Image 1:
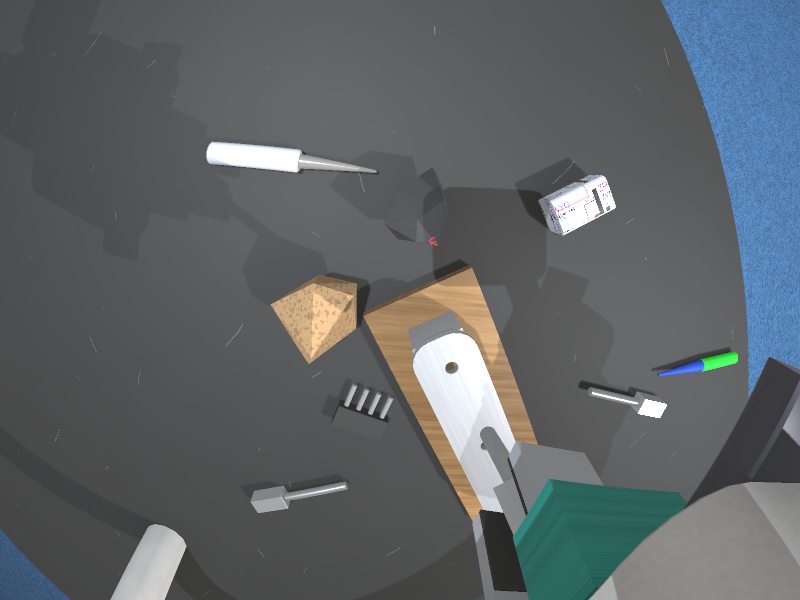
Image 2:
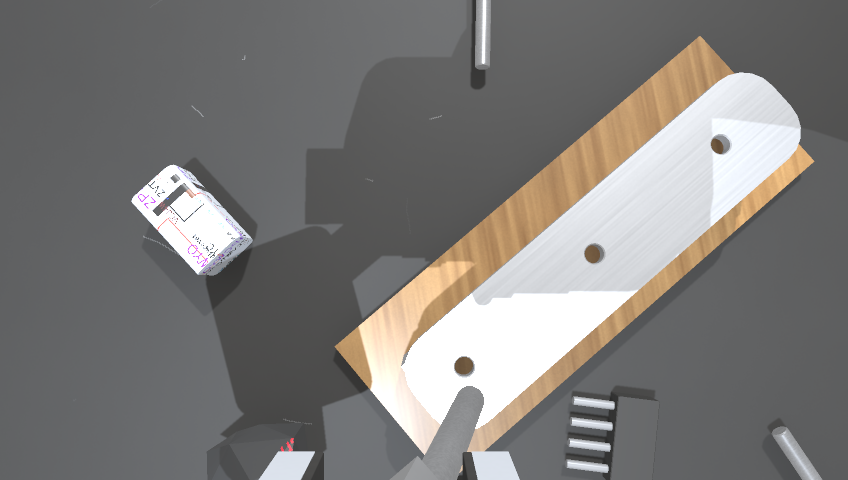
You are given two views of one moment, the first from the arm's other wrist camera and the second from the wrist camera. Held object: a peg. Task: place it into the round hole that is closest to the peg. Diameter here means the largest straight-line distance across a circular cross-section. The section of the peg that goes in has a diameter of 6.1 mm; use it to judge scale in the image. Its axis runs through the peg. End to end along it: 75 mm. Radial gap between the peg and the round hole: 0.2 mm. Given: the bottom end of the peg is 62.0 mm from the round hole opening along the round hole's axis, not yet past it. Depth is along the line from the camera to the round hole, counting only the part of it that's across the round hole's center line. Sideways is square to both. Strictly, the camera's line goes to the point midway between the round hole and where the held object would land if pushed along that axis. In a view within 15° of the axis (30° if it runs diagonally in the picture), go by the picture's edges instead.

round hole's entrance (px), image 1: [451, 368]
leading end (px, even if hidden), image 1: [487, 433]
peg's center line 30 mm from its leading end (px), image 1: [506, 466]
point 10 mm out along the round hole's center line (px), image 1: [455, 377]
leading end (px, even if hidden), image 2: [470, 399]
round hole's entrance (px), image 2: [464, 366]
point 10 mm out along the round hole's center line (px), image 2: [466, 371]
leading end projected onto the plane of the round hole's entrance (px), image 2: [454, 358]
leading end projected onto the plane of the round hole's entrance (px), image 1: [458, 363]

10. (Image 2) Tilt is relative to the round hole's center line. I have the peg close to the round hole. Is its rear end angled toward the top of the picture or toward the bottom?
Bottom

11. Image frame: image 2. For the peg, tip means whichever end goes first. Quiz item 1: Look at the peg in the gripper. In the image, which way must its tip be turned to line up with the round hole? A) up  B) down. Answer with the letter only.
B

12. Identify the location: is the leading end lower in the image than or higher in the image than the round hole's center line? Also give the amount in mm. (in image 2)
higher, 3 mm

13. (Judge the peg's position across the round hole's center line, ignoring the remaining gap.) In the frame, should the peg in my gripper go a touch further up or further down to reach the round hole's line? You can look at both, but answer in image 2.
down

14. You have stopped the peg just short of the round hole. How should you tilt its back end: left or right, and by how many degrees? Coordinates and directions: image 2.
Right, 13°

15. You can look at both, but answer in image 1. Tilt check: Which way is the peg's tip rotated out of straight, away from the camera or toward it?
The tip is rotated 15° away from the camera.
